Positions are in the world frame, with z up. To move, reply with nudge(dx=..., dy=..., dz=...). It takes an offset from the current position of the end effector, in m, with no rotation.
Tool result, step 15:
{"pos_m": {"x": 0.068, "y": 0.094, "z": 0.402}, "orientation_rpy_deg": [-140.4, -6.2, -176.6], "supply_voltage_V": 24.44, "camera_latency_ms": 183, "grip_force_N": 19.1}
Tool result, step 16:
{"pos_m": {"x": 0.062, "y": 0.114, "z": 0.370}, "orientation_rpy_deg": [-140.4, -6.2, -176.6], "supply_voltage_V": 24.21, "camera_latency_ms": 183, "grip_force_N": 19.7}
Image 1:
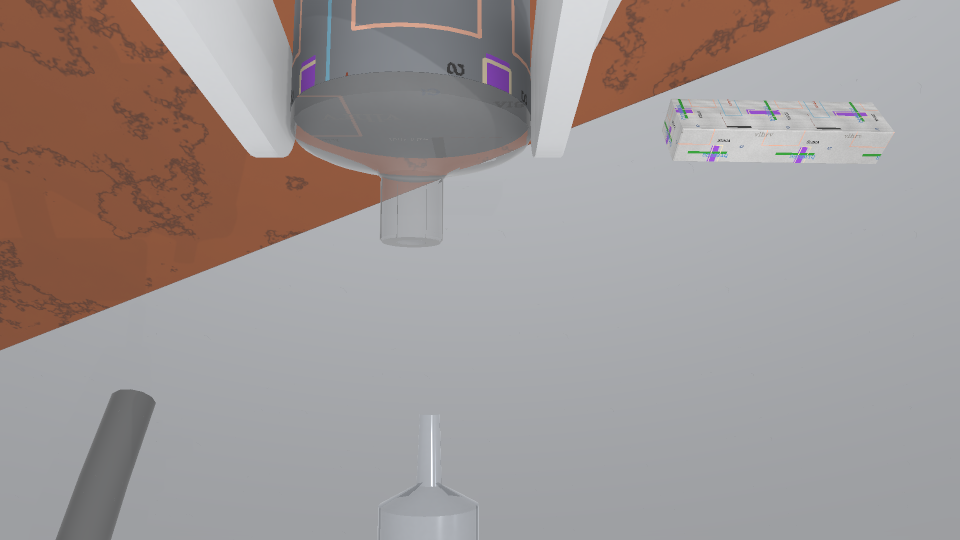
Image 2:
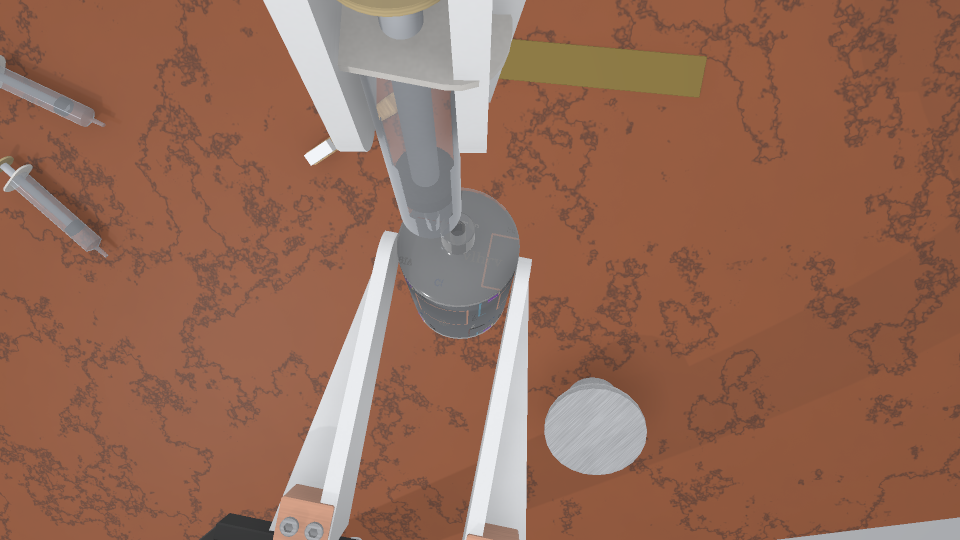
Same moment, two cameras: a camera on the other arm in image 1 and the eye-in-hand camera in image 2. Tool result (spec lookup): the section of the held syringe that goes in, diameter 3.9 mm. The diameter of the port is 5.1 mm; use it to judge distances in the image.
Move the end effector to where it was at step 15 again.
nudge(dx=0.006, dy=-0.020, dz=0.032)

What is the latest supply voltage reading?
24.21 V
